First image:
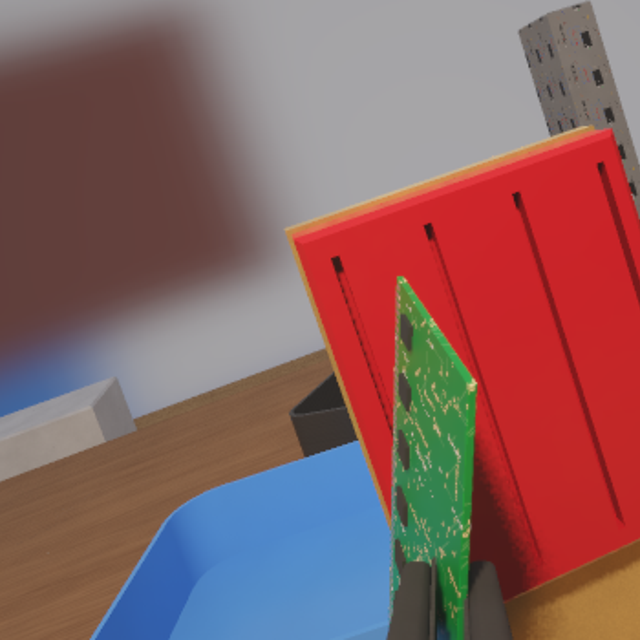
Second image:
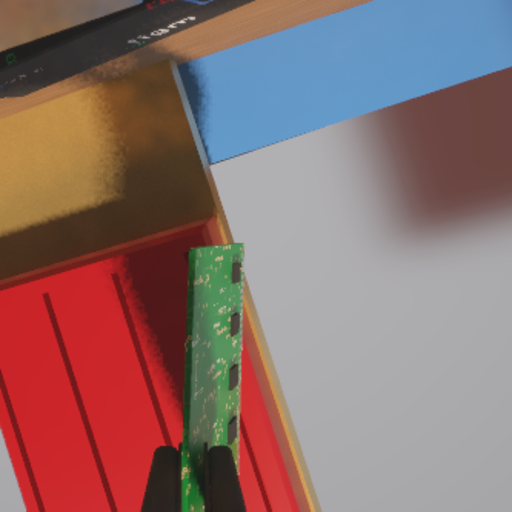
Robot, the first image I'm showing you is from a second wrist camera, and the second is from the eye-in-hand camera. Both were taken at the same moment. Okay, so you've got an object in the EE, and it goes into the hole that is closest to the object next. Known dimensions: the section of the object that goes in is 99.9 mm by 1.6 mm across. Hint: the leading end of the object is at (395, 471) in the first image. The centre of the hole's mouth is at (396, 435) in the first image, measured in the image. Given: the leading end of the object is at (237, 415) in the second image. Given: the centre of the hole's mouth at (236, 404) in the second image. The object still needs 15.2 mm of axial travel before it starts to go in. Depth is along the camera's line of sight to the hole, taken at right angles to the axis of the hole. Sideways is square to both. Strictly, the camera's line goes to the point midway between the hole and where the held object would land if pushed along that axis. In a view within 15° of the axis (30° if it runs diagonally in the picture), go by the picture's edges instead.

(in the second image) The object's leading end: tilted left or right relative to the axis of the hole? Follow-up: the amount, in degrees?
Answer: 6° right
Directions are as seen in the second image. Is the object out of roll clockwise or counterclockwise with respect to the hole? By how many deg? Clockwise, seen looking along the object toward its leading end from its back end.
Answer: 18° clockwise
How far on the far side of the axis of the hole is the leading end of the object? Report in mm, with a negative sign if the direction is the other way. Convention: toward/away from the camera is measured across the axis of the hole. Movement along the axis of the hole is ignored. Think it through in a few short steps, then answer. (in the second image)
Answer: The second image: leading end at (237, 415), hole at (236, 404)
The first image: leading end at (395, 471), hole at (396, 435)
Let g be the gap along the axis, d the offset away from the second image's camera, and s the offset to the right in the second image
s ≈ 1.5 mm
In the second image it looks 2.8 mm out along the axis: 0.44 g + 0.9 d - 0.01 s = 2.8
In the first image it looks 7.5 mm out along the axis: 0.36 g - 0.69 d - 0.63 s = 7.5
Solving: g = 15.2 mm, d = -4.3 mm
Answer: -4.3
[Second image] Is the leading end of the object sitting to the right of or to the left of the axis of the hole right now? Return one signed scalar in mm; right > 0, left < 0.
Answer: 1.5
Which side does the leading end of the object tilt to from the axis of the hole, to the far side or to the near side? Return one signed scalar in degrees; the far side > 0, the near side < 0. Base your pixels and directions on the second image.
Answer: 9
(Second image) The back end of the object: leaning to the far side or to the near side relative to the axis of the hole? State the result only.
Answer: near side
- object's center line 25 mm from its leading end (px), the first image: (418, 534)
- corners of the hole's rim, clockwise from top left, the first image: (332, 265), (341, 262), (456, 597), (448, 600)
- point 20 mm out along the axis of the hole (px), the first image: (409, 463)
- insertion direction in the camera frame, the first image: [-0.22, -0.04, 0.98]
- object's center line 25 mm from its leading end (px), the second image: (218, 442)
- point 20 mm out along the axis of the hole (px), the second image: (225, 435)
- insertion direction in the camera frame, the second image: [0.22, -0.05, 0.97]
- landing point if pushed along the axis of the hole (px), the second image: (244, 393)
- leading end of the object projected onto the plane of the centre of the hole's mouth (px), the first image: (386, 449)
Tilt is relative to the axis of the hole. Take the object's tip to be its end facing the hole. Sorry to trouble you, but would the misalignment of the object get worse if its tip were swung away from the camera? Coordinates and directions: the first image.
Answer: No
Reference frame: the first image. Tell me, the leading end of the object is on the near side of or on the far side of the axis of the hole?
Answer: far side
